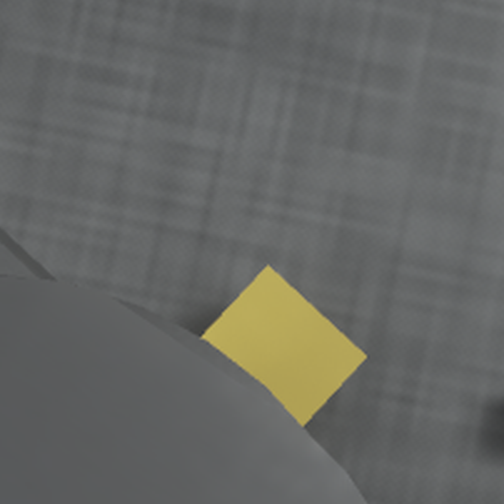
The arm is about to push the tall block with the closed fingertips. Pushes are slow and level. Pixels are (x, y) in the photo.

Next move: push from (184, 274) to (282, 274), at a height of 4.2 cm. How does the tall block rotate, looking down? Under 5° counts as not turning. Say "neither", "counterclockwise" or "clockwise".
clockwise
